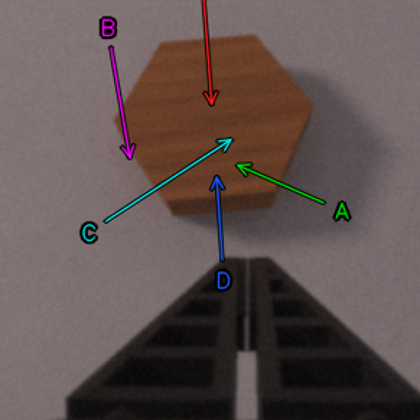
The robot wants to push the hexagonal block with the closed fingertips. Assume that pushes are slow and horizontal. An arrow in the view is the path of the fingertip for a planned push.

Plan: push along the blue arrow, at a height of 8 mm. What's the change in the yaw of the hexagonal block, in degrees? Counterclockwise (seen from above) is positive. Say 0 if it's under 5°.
0
